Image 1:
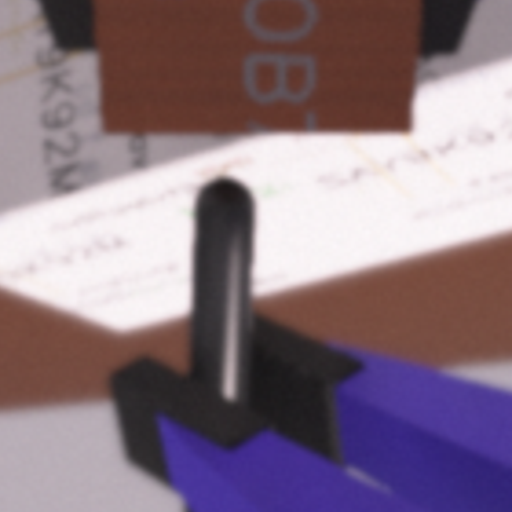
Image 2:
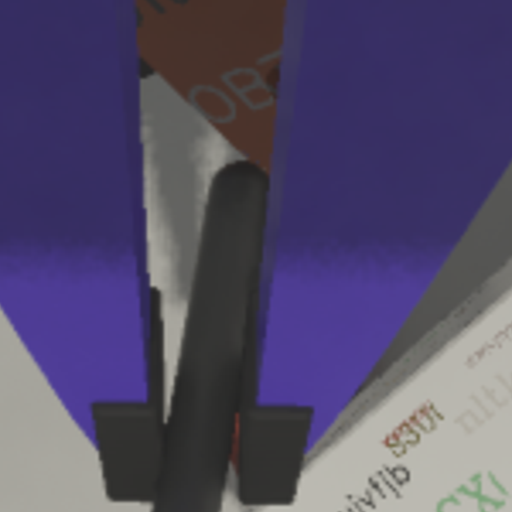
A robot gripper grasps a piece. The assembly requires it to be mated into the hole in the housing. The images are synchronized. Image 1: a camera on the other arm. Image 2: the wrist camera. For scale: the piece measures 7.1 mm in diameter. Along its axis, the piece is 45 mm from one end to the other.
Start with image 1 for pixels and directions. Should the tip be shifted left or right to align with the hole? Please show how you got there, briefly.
Tip at [226, 178], hole at [253, 72]
Gap along the axis ≈ 10.6 mm
Pushed straight in, it lands at [225, 79]
Its miss has a component of 28.4 px left
Scale that way ≈ 9.66 px/mm
Offset = 28.4 / 9.66 = 2.9 mm
=> right

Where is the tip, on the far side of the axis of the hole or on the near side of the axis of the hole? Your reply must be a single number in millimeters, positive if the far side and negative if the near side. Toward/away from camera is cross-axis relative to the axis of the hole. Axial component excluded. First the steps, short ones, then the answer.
Image 1: tip at [226, 178], hole at [253, 72]
Image 2: tip at [246, 166], hole at [302, 86]
Let g be the gap along the axis, d the offset away from image 1's camera, and s the offset to the right in image 1
s ≈ -2.9 mm
In image 1 it looks 11.0 mm out along the axis: 0.97 g - 0.24 d = 11.0
In image 2 it looks -4.1 mm across the axis (right is positive): 0.69 d + 0.73 s = -4.1
Solving: g = 10.6 mm, d = -2.9 mm
=> -2.9

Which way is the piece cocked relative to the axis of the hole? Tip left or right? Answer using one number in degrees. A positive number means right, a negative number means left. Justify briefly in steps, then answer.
Tip at [226, 178]
20 mm back along its center line: [219, 342]
If it were straight, that would be at [227, 349]
The difference has a component of 8.4 px left
At about 8.92 px/mm, that's 8.4 / 8.92 = 0.9 mm
Its rear end leans asin(0.9 / 20) = 3° that way, so its tip points right
=> 3

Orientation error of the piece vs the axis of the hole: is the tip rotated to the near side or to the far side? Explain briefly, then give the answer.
Tip at [226, 178]
20 mm back along its center line: [219, 342]
If it were straight, that would be at [227, 349]
The difference has a component of 6.6 px to the far side
At about 3.77 px/mm, that's 6.6 / 3.77 = 1.8 mm
Its rear end leans asin(1.8 / 20) = 5° that way, so its tip points to the near side
=> near side
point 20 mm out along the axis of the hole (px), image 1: [253, 251]
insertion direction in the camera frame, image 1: [0.01, -0.91, -0.41]
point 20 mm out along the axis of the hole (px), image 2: [269, 255]
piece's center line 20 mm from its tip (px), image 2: [214, 349]
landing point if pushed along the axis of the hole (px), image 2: [264, 77]
